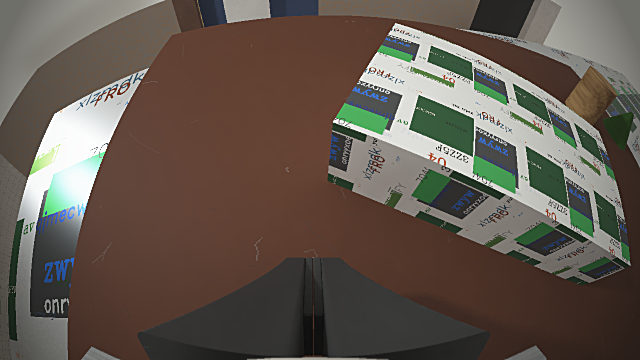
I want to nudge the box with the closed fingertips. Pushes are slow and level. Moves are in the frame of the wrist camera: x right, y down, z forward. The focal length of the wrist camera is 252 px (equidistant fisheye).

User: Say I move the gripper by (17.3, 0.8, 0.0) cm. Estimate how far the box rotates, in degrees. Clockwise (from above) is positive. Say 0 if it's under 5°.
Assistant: -13
